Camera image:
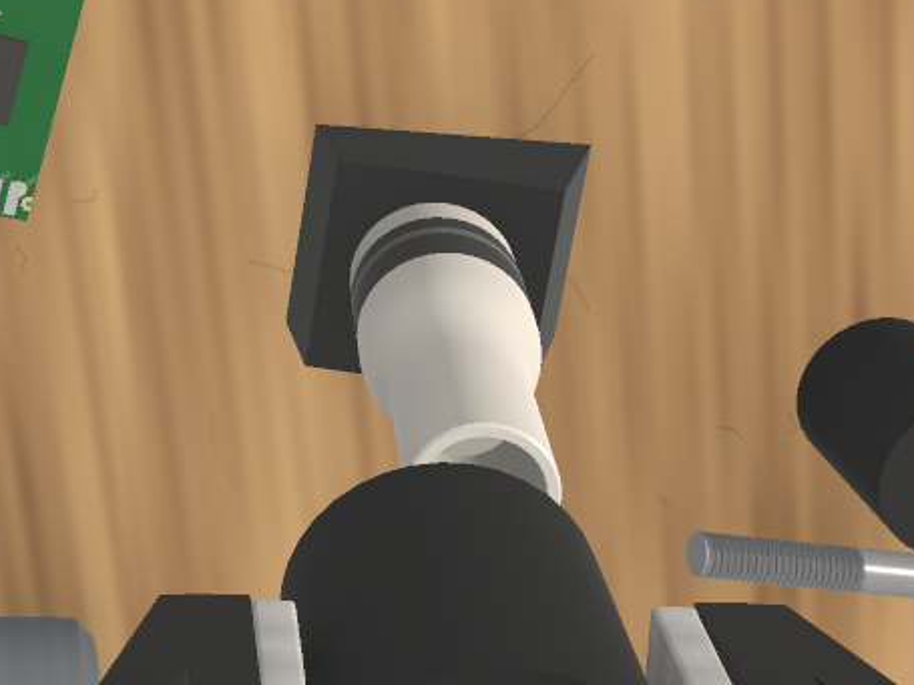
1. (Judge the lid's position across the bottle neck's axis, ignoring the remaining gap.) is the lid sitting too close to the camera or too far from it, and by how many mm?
too close to the camera, 16.7 mm

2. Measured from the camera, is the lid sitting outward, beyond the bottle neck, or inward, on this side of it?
Inward

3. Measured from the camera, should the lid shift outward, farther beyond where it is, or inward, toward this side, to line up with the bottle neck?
Outward

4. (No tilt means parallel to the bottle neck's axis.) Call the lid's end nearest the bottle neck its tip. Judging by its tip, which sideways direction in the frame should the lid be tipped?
Right

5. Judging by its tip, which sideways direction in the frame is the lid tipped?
Left

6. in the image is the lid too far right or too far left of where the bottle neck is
too far left

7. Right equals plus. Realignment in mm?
4.2 mm
